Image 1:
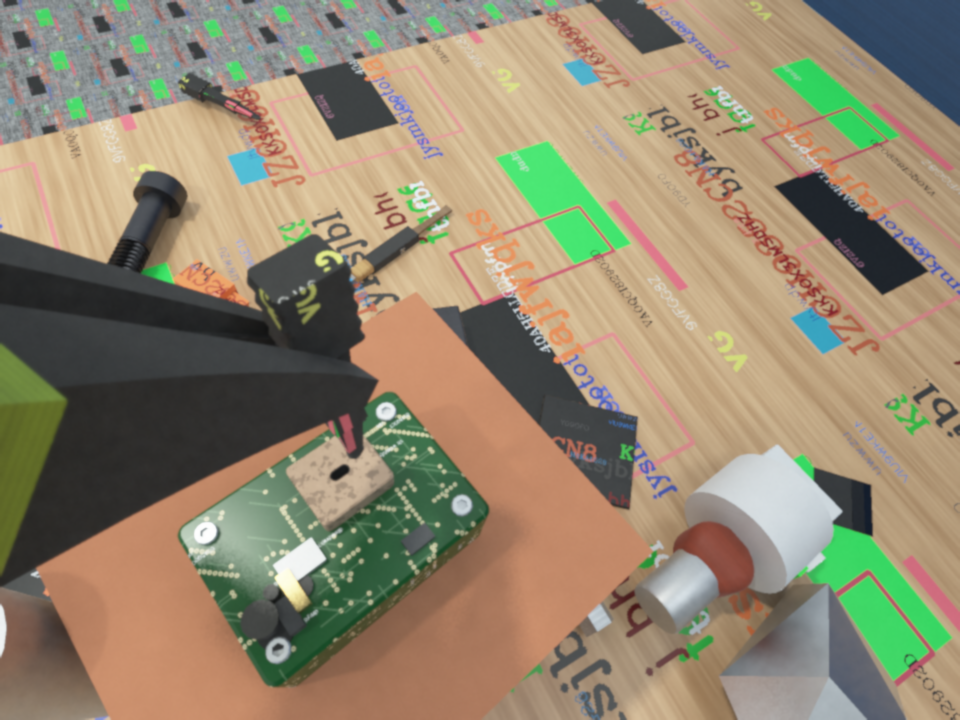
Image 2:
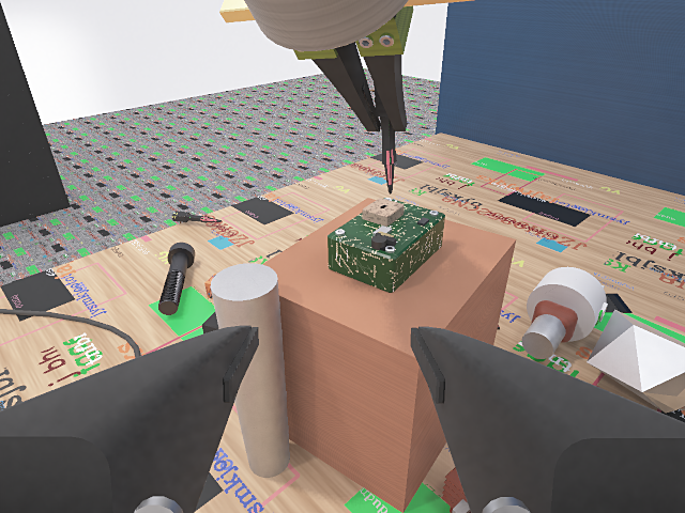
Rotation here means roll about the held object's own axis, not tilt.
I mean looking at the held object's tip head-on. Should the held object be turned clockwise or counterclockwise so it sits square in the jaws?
Clockwise
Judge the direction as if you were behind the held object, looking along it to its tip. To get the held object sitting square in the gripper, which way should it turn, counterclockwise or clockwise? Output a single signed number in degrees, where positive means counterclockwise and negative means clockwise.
12.0
